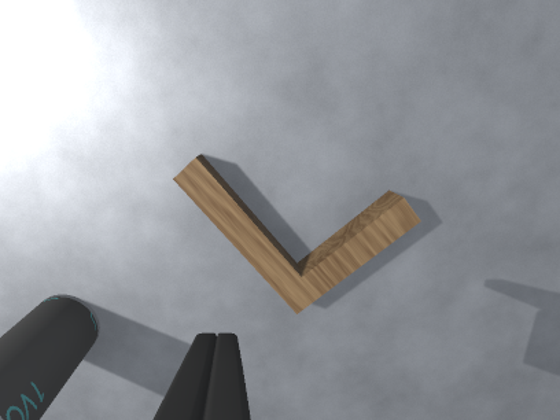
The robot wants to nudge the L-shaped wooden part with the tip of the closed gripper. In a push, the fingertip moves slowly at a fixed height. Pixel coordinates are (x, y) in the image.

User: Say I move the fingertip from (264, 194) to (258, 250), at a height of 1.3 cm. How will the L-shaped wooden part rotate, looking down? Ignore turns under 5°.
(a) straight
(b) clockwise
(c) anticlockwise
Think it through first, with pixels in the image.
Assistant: In the image, it goes mostly down.
The center of mass is at (291, 238).
The push's line passes left of the center of mass.
Pushing down, left of the center of mass, turns it counterclockwise.
Answer: c
